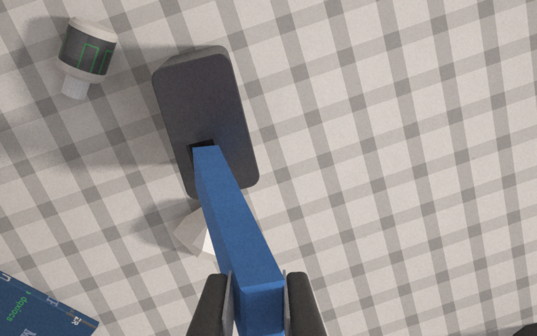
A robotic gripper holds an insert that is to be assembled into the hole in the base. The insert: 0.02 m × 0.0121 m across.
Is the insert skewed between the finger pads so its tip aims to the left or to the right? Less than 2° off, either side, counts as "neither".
Left
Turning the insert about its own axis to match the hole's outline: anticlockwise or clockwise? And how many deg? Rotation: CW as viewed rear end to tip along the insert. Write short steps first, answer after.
Across its tip, its midline runs from (196, 166) to (216, 163)
Matched to the hole, that would run from (196, 168) to (216, 162)
So it's rolled about 12° clockwise
Answer: Anticlockwise, 12°
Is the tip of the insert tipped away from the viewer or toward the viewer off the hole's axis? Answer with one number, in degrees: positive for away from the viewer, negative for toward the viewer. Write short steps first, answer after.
Tip at (206, 165)
50 mm back along its center line: (225, 215)
If it were straight, that would be at (203, 208)
The difference has a component of 6.7 px away from the viewer
At about 2.44 px/mm, that's 6.7 / 2.44 = 2.7 mm
Its rear end leans asin(2.7 / 50) = 3° that way, so its tip points toward the viewer
Answer: -3
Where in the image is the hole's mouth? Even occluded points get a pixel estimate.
(205, 161)
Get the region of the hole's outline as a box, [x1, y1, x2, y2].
[185, 138, 223, 184]
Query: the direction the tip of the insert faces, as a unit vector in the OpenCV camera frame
[-0.26, -0.38, 0.89]
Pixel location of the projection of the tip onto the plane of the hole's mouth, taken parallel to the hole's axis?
(206, 159)
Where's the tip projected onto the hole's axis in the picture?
(204, 167)
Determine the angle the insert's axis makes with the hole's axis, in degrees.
10°
